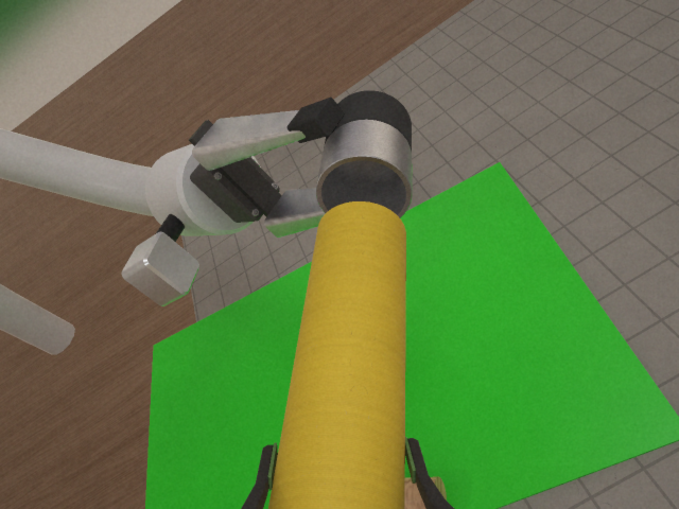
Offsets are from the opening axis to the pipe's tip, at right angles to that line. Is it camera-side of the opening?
No.

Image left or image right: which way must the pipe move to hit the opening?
Image left

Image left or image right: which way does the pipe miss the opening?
Image right

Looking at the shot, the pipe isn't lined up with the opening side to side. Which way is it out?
Right
